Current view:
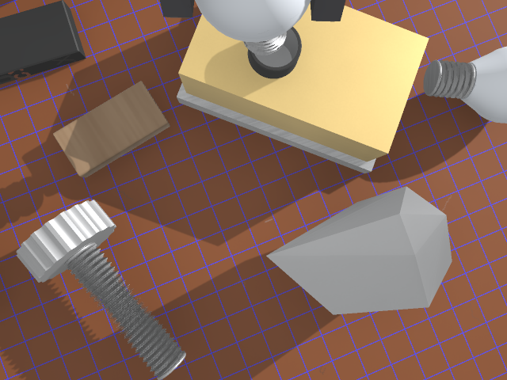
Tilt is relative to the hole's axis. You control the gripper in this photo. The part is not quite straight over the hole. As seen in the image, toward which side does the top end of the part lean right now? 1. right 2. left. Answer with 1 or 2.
2
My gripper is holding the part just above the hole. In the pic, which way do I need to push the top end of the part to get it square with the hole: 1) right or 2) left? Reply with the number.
1
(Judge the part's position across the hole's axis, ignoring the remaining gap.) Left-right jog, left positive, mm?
-5 mm
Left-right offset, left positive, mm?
5 mm
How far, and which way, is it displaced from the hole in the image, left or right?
5 mm left
